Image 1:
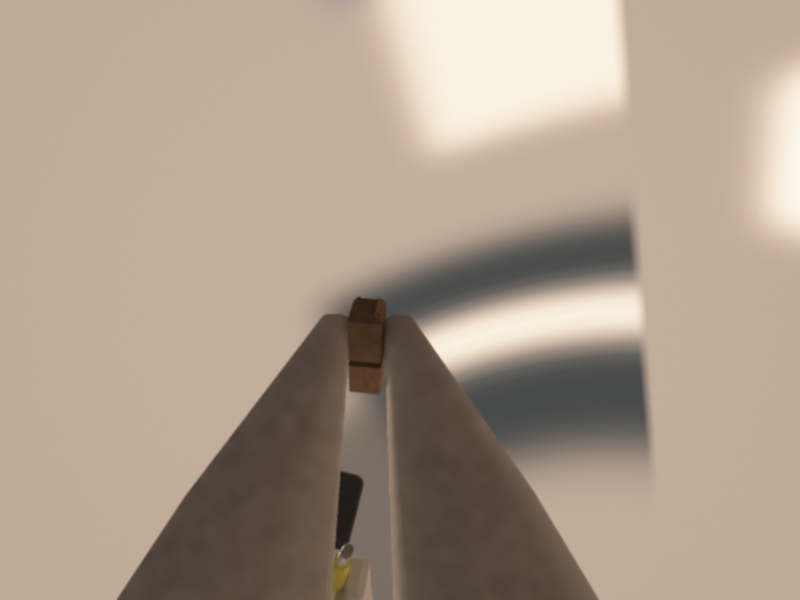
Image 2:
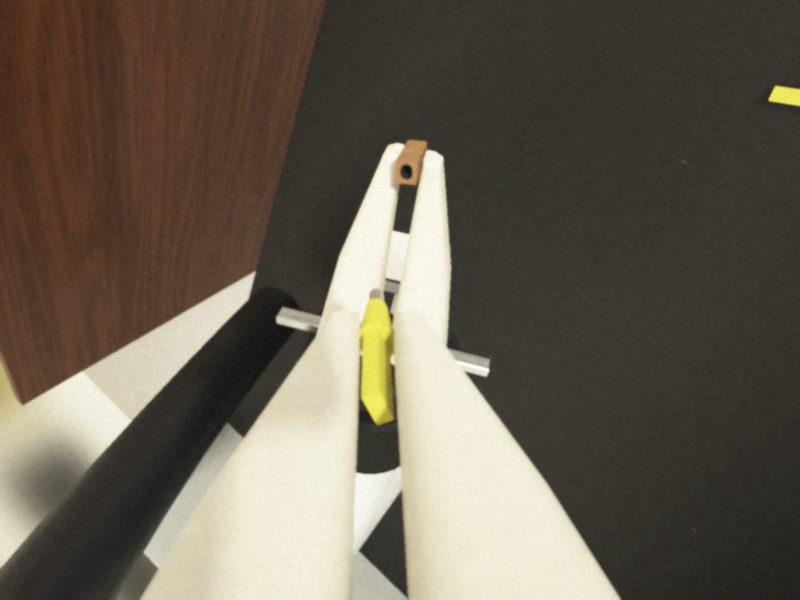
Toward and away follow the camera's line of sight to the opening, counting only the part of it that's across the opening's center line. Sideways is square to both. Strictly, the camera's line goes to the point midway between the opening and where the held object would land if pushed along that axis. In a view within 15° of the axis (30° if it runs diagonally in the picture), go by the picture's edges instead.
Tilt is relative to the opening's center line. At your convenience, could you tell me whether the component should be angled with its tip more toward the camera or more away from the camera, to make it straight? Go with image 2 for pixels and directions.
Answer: Toward
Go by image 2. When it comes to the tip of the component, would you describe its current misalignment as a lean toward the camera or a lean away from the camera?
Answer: Away
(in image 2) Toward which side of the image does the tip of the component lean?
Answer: Left
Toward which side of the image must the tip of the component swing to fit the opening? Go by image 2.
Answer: Right
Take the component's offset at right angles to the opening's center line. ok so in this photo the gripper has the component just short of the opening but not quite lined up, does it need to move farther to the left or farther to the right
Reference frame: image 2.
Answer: farther to the left
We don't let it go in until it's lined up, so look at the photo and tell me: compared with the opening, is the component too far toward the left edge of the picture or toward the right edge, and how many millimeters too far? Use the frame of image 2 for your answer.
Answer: Toward the right edge, 8.2 mm
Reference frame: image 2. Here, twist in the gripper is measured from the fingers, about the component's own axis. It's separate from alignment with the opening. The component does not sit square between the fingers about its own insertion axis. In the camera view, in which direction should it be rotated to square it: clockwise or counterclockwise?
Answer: Clockwise
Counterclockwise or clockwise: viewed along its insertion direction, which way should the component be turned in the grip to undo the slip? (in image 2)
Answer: It should be turned clockwise in the grip.
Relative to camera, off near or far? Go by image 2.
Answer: Far
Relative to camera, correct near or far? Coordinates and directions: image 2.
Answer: Near
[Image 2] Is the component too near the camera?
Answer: No
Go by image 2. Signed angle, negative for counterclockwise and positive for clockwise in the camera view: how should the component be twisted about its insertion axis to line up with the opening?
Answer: 23°
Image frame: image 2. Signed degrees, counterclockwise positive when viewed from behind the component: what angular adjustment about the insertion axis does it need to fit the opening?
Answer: -23
